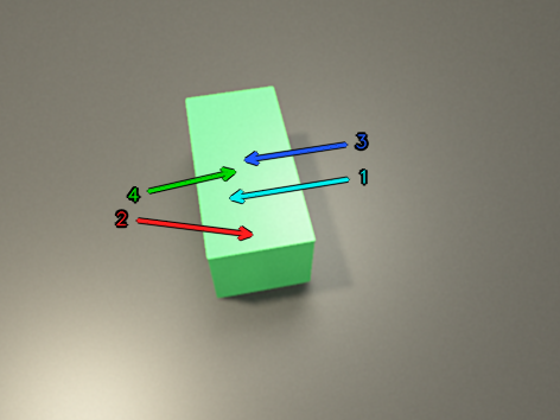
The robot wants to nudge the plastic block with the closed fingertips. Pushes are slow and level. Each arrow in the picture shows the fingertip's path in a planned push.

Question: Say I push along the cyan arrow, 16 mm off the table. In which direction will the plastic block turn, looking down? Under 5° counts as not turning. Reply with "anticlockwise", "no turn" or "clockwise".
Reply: no turn
